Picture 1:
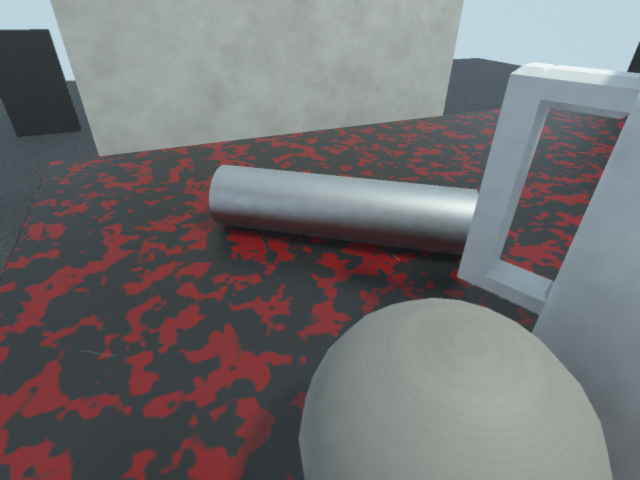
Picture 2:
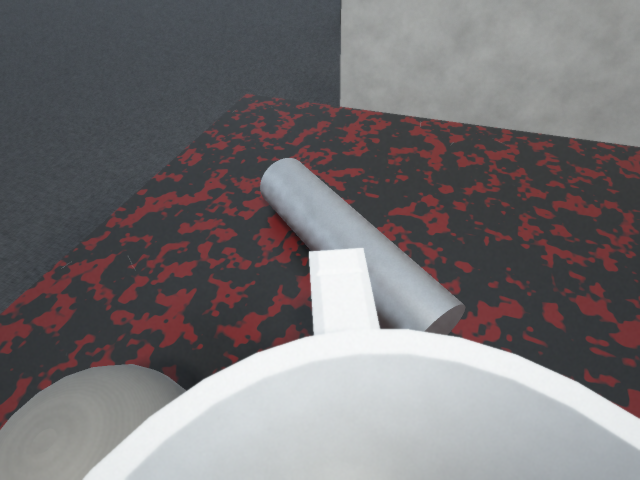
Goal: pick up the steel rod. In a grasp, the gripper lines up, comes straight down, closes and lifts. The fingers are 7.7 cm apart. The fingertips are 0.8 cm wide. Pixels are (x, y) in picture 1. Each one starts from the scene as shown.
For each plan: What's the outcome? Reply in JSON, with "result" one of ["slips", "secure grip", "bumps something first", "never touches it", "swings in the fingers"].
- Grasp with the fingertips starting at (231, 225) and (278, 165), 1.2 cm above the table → {"result": "swings in the fingers"}
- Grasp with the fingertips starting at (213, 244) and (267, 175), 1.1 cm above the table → {"result": "swings in the fingers"}
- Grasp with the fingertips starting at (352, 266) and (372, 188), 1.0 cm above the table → {"result": "secure grip"}
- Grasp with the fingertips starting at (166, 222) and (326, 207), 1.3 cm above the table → {"result": "bumps something first"}
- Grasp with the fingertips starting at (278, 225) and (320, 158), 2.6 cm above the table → {"result": "slips"}
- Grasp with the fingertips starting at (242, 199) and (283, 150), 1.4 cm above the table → {"result": "bumps something first"}
